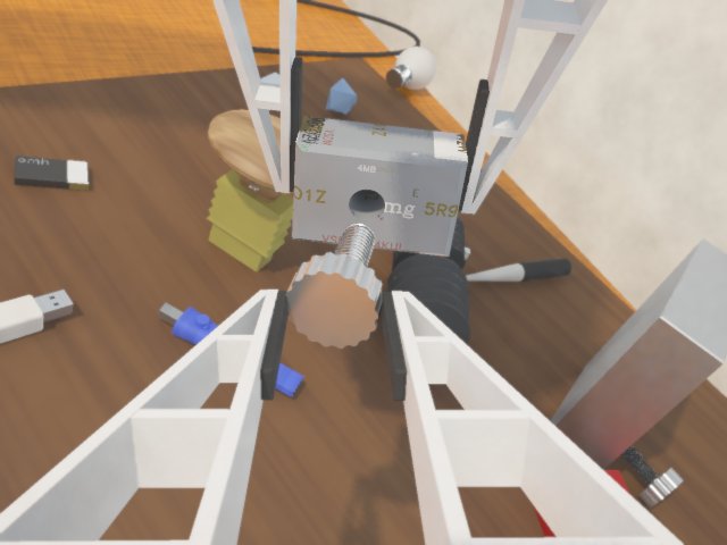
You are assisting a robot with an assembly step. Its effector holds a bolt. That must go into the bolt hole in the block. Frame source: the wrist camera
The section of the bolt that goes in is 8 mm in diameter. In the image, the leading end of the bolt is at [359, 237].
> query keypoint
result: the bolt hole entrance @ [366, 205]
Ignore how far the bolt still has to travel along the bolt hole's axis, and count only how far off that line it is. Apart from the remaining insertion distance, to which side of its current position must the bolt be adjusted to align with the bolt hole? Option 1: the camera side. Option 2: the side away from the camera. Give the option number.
1
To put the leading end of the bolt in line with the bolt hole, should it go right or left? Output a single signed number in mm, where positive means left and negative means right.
-1
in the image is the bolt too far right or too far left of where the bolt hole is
too far left
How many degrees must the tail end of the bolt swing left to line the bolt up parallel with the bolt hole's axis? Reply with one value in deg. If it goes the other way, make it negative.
-8
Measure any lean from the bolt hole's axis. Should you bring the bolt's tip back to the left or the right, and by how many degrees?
The left, 8°
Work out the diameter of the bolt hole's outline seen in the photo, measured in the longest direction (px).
36
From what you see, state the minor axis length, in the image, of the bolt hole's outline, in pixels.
31
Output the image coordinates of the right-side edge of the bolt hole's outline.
[385, 207]
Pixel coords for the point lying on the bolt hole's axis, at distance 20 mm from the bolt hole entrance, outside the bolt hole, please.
[362, 250]
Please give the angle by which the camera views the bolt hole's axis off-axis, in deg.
30
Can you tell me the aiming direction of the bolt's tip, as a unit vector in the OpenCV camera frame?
[0.18, -0.56, 0.81]
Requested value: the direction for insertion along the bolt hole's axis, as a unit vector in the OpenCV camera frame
[0.04, -0.58, 0.81]
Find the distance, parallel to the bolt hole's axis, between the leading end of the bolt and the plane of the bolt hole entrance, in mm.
11 mm
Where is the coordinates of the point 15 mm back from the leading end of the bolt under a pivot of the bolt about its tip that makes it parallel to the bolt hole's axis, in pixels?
[355, 274]
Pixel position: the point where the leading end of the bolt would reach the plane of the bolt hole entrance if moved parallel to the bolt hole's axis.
[362, 213]
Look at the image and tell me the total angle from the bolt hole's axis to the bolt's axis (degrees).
8
